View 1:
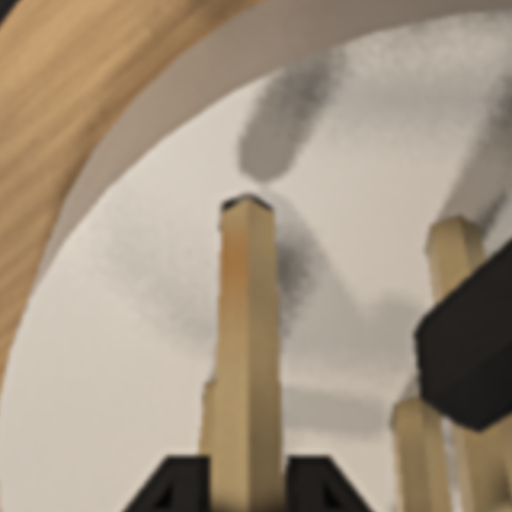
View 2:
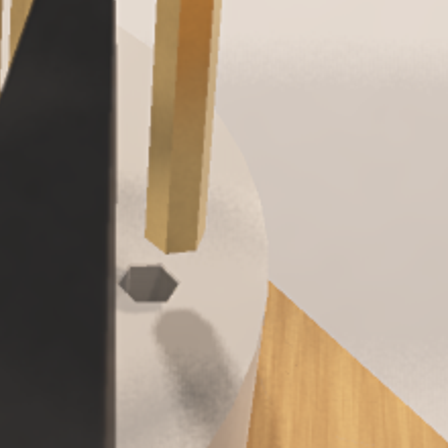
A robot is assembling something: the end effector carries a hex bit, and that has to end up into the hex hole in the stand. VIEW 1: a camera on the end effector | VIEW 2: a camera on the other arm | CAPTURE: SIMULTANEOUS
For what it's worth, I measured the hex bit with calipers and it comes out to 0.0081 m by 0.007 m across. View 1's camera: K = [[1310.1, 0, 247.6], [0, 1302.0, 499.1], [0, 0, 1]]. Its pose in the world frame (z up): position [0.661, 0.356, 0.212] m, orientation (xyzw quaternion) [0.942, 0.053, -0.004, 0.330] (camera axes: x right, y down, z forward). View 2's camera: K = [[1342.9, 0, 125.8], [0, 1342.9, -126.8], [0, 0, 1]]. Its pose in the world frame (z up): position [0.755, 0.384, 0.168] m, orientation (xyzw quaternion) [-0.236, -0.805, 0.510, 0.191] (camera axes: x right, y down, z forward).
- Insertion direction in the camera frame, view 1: [0.04, -0.62, 0.78]
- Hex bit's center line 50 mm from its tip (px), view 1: [248, 447]
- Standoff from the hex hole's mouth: 11.2 mm
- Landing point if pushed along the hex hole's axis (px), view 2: [167, 304]
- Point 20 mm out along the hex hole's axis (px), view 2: [159, 162]
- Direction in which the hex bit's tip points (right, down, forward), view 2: [-0.03, 0.90, 0.43]
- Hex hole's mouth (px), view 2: [148, 282]
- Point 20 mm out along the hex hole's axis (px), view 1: [239, 288]
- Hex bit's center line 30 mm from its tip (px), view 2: [186, 43]

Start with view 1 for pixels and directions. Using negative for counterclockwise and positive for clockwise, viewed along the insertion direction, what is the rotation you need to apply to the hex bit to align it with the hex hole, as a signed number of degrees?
+6°

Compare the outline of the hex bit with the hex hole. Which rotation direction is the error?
Counterclockwise
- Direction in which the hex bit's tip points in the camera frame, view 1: [0.00, -0.63, 0.78]

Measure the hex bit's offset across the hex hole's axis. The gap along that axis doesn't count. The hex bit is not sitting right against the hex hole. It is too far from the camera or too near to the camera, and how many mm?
Too near to the camera, by 4.8 mm.
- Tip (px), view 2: [174, 237]
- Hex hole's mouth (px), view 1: [246, 219]

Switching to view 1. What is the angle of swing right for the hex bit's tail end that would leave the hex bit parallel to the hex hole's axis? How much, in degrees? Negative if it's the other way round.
-2

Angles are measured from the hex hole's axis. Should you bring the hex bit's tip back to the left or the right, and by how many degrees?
The right, 2°
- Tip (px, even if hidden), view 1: [248, 225]
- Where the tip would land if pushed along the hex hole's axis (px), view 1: [251, 188]
